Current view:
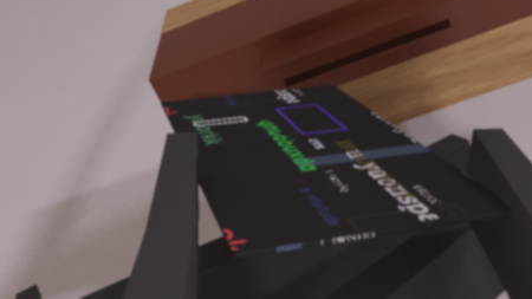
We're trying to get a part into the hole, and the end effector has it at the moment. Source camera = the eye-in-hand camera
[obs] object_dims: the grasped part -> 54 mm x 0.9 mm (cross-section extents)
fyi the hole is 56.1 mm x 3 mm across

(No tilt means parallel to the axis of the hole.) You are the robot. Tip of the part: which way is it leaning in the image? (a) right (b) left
b
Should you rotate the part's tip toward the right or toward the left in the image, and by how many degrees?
Toward the right, 18°
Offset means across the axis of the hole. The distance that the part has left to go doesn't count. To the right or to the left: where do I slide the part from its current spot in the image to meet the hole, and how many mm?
To the right, 38 mm
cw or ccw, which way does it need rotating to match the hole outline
ccw
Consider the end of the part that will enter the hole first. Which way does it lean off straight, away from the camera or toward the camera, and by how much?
Away from the camera, 11°
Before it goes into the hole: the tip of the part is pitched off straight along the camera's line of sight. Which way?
Away from the lens
